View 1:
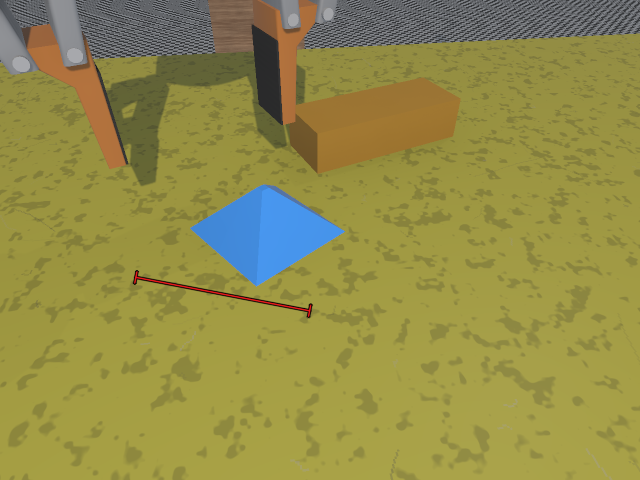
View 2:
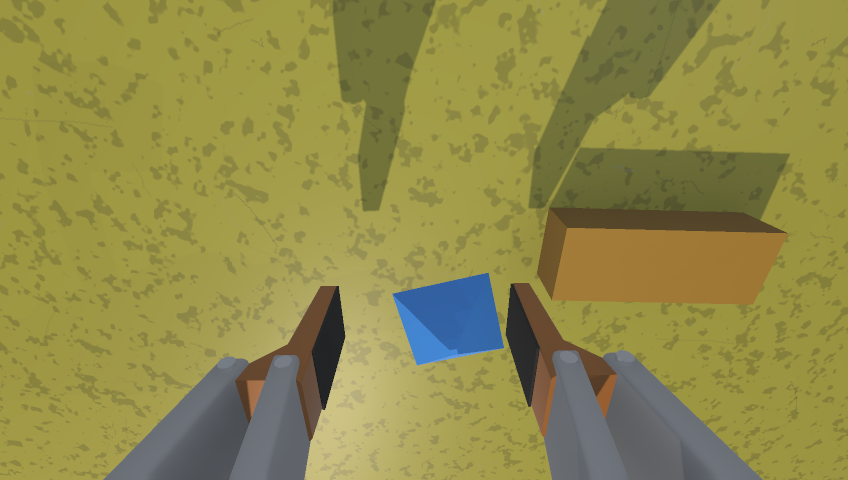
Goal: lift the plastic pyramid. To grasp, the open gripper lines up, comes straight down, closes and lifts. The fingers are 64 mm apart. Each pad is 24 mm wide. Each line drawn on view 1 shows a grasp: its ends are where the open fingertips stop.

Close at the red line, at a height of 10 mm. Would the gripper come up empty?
Yes
